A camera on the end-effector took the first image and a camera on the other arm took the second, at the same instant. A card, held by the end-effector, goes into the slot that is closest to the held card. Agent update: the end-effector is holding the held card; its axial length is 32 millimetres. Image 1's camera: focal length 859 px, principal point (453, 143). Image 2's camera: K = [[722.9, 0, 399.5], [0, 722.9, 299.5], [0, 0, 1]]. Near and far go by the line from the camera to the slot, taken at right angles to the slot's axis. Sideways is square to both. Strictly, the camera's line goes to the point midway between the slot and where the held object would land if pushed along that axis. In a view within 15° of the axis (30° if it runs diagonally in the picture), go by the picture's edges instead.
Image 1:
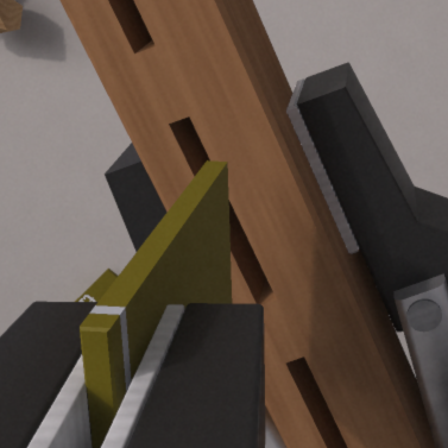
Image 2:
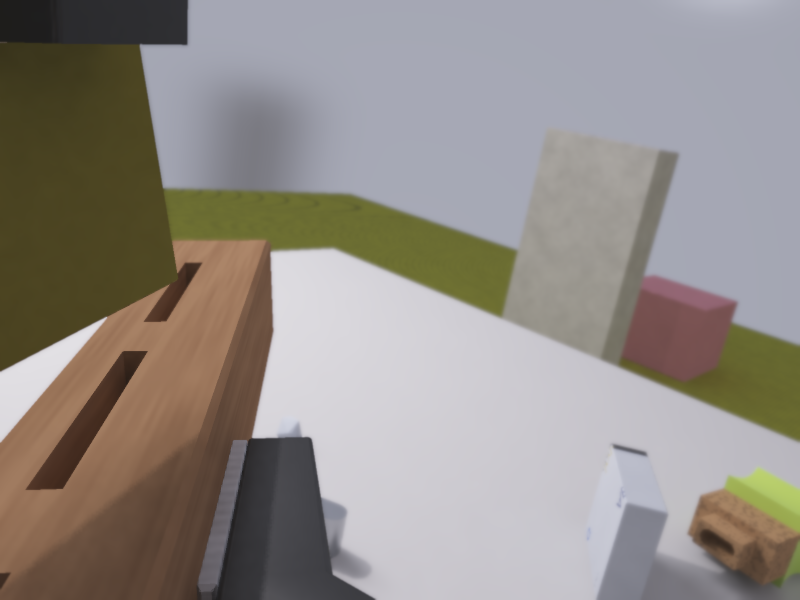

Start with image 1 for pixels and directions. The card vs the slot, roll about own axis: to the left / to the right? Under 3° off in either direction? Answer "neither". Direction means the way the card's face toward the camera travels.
Right
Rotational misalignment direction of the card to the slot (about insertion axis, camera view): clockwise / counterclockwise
clockwise
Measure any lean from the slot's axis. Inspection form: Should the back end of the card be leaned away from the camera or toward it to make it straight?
The back end should be leaned 3.2° toward the camera.
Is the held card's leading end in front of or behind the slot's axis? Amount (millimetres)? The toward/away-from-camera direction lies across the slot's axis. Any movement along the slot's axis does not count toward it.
1.8 mm behind
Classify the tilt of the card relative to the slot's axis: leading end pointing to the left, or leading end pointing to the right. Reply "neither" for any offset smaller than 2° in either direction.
Right
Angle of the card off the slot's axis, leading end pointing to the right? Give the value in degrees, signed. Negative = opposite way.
3.4
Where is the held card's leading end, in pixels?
(221, 265)
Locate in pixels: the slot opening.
(224, 215)
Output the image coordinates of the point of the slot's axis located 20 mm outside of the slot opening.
(186, 299)
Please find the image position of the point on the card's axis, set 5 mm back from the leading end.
(208, 288)
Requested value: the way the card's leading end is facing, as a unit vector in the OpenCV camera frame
[0.00, -0.34, 0.94]
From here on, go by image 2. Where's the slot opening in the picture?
(98, 407)
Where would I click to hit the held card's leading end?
(76, 327)
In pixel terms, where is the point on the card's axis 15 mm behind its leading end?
(33, 127)
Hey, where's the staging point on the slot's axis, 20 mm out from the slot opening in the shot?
(68, 166)
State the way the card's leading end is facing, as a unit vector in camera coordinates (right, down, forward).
[0.06, 0.95, 0.32]
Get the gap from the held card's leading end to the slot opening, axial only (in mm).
8.1
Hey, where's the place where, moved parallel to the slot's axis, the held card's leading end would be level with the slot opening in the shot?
(88, 421)
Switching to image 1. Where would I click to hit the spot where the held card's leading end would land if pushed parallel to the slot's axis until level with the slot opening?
(234, 234)
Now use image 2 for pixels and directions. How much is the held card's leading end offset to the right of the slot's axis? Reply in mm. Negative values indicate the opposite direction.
-0.8
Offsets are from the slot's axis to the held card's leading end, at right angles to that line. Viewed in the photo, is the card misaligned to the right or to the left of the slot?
Left
